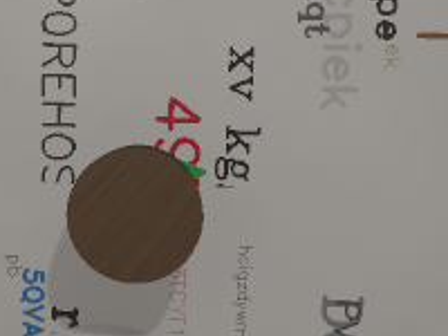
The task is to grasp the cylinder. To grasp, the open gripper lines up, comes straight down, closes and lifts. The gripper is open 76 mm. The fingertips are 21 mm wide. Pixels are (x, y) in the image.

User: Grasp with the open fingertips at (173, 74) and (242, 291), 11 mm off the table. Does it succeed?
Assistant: No
